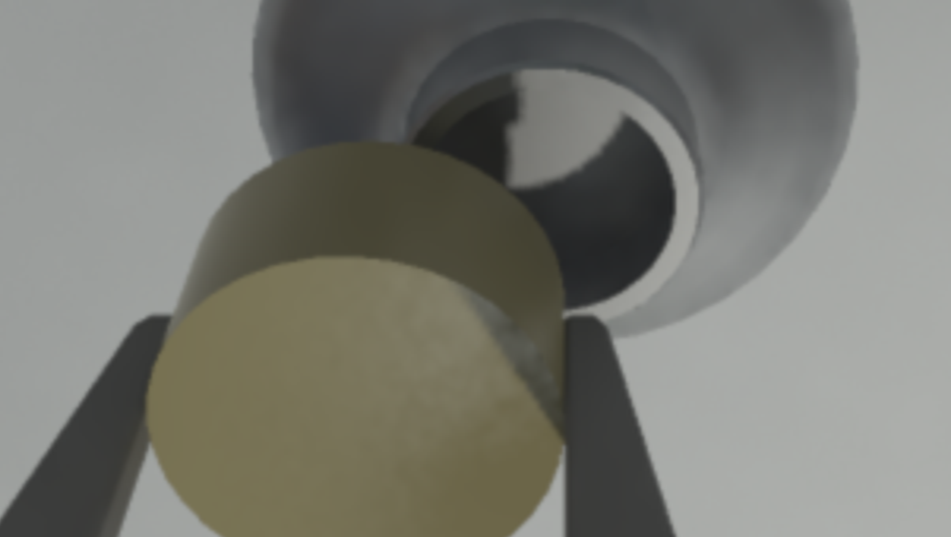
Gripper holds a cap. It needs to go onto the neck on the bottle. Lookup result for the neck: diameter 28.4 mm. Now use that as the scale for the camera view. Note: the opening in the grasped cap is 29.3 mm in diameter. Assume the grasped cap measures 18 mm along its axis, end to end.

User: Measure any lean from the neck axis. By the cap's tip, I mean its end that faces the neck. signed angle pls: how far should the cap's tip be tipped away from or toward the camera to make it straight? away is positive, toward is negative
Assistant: +2°
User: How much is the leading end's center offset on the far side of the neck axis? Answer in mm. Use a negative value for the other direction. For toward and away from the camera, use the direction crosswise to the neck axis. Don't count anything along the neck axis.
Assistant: 11.5
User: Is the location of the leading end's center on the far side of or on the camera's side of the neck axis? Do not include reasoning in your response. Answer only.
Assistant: far side
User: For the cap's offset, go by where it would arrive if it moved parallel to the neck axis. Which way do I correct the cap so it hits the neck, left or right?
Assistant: right
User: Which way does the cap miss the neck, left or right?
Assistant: left
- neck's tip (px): (547, 204)
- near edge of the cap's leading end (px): (397, 141)
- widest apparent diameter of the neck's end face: 300 px
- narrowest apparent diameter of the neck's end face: 259 px
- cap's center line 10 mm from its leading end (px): (367, 367)
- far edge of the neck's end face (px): (526, 327)
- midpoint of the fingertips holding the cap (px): (373, 331)
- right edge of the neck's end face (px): (695, 225)
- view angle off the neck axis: 30°
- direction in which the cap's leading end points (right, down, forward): [0.00, -0.48, 0.88]
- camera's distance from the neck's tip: 14.3 cm
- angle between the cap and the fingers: 0°
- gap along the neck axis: 1.8 mm
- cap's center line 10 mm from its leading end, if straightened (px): (364, 364)
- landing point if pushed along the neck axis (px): (381, 289)
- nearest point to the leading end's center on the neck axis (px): (547, 215)
